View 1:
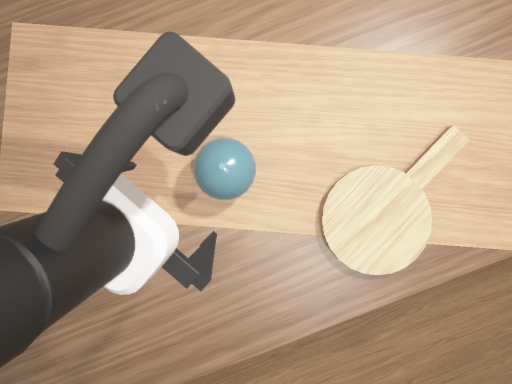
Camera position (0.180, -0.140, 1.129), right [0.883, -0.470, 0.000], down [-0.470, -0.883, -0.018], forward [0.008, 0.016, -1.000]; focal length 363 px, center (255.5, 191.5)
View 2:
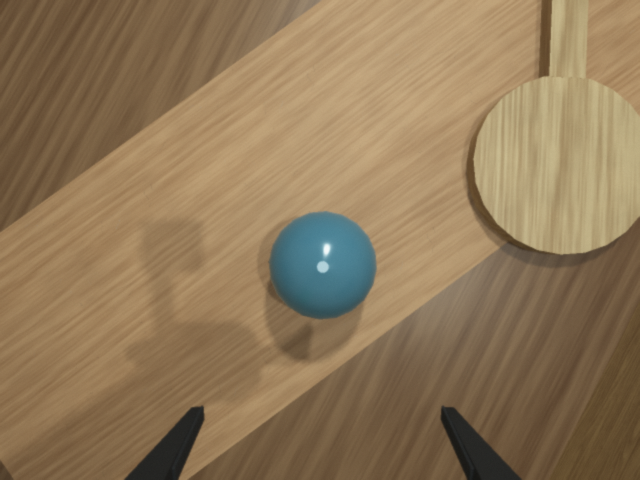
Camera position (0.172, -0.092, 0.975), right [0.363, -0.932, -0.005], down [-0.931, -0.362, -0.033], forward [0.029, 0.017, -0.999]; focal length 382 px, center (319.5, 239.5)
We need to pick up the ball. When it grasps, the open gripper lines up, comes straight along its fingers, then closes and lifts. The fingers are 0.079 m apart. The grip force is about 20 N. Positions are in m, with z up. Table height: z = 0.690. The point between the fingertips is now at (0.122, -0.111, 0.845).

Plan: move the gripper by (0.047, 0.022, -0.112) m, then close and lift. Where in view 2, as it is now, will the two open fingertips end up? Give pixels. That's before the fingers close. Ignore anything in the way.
(253, 255) and (378, 255)

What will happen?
It's held firmly, and lifts cleanly.
